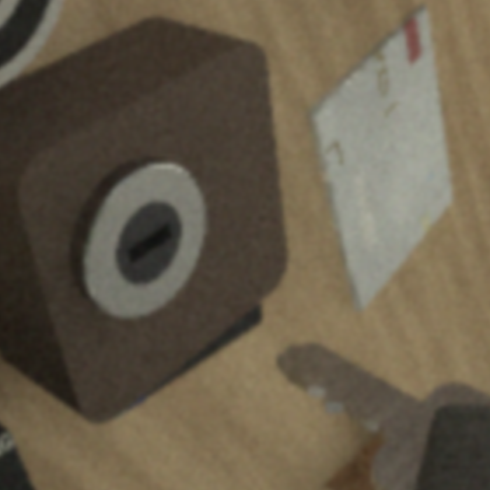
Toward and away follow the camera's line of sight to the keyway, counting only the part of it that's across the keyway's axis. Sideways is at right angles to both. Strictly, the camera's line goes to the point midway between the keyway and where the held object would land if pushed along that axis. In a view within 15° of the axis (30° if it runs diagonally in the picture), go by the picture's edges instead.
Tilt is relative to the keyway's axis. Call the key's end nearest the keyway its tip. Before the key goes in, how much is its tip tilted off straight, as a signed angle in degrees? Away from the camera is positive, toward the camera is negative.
-5.4°
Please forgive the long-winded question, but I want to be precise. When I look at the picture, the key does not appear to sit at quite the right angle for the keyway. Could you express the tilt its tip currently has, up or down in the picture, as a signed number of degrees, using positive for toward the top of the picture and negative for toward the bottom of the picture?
+5.9°
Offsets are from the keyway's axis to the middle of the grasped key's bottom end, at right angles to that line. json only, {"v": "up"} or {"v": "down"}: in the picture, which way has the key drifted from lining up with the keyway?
{"v": "down"}
